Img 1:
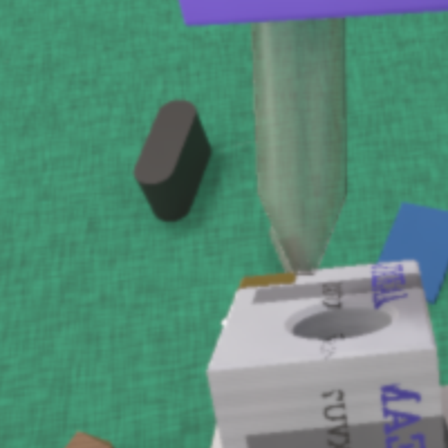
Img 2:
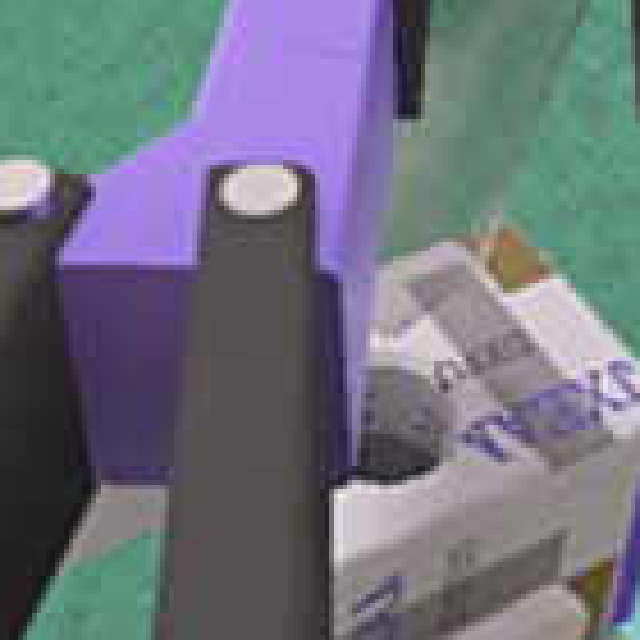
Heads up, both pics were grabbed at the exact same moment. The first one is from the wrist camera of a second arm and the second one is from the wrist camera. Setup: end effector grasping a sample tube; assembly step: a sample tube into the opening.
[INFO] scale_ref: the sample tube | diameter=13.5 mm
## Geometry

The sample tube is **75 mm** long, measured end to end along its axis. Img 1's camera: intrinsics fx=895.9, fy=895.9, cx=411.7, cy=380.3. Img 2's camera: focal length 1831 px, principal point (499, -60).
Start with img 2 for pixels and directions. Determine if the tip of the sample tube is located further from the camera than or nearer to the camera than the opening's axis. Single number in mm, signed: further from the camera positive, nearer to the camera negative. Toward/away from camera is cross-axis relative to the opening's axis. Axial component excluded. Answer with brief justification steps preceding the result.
Img 2: tip at (385, 326), opening at (382, 415)
Img 1: tip at (304, 273), opening at (341, 318)
Let g be the gap along the axis, d the offset away from img 2's camera, and s the offset to the right in img 2
s ≈ -0.7 mm
In img 2 it looks 8.7 mm out along the axis: 0.66 g + 0.75 d = 8.7
In img 1 it looks 7.5 mm out along the axis: 0.94 g + 0.21 d + 0.27 s = 7.5
Solving: g = 7.0 mm, d = 5.5 mm
Answer: +5.5

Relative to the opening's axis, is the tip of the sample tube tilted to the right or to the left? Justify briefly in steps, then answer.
Tip at (385, 326)
30 mm back along its center line: (468, 103)
If it were straight, that would be at (409, 93)
The difference has a component of 59.1 px to the right
At about 10.87 px/mm, that's 59.1 / 10.87 = 5.4 mm
Its rear end leans asin(5.4 / 30) = 10° that way, so its tip points to the left
Answer: left
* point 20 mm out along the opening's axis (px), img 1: (325, 190)
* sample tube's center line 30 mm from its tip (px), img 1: (299, 69)
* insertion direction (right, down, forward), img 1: [0.08, 0.91, 0.41]
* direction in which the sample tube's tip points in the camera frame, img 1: [-0.01, 0.96, 0.26]
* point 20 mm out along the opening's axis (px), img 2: (398, 270)
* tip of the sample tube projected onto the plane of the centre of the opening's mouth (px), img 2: (380, 373)
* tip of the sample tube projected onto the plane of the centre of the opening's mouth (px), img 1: (310, 315)

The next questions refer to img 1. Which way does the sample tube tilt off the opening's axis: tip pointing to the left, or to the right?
left

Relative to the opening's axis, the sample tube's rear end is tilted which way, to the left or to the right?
right
